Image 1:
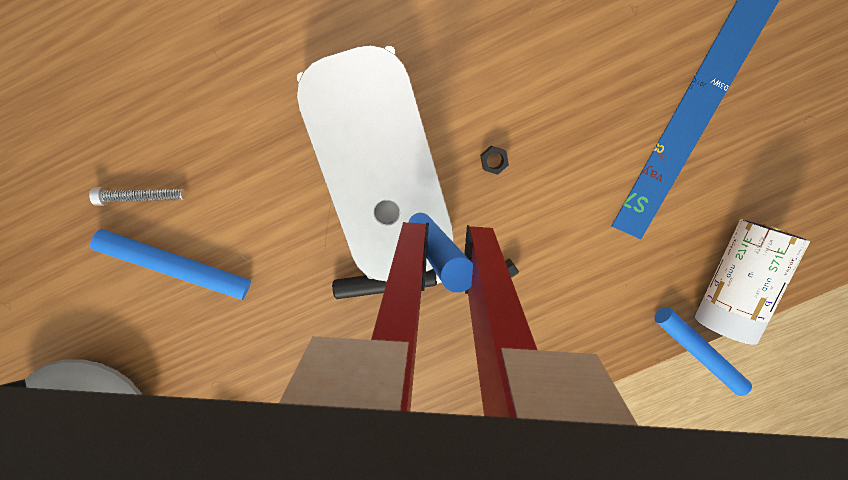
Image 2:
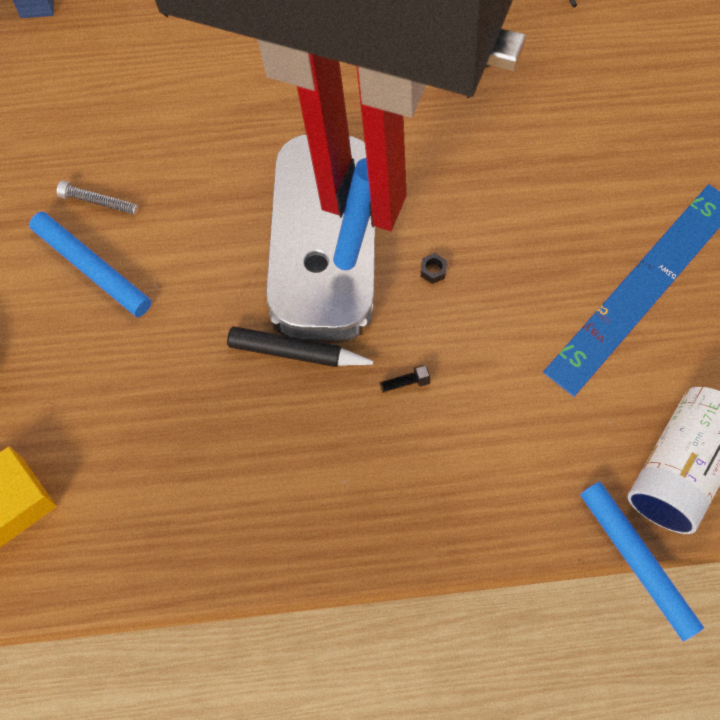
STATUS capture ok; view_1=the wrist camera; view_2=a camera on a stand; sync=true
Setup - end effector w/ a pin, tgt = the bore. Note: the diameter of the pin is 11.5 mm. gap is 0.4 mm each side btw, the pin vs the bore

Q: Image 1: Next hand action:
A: Tilt the pin's tail end 6.8 degrees to the left and 2.4 degrees toward the bottom of the picture, pivoting on its leading end. Shift the pin 15.9 mm to the left and 2.5 mm toward the top of the picture. Then push it straight in.
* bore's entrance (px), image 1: [386, 212]
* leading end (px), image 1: [420, 224]
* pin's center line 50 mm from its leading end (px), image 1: [441, 252]
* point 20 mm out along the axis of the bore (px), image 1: [385, 222]
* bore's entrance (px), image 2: [316, 261]
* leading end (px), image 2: [344, 260]
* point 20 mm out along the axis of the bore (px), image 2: [314, 241]
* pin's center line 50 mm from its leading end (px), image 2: [359, 205]
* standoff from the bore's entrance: 15.0 mm
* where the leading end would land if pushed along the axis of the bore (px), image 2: [344, 274]
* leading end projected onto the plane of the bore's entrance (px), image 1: [419, 217]

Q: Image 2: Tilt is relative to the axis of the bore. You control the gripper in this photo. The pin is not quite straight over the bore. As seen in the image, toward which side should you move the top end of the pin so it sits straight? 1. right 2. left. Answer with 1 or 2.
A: 2

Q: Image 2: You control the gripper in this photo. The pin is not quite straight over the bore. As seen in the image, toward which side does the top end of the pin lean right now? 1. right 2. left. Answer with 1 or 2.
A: 1
